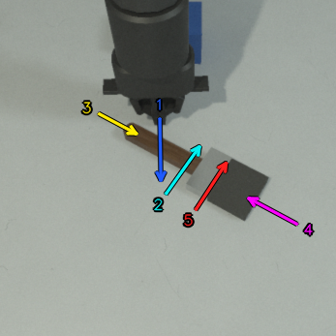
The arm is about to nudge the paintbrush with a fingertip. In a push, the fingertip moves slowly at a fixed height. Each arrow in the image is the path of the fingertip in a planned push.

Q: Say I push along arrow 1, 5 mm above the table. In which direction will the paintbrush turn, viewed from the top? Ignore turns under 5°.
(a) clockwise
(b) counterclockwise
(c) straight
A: b
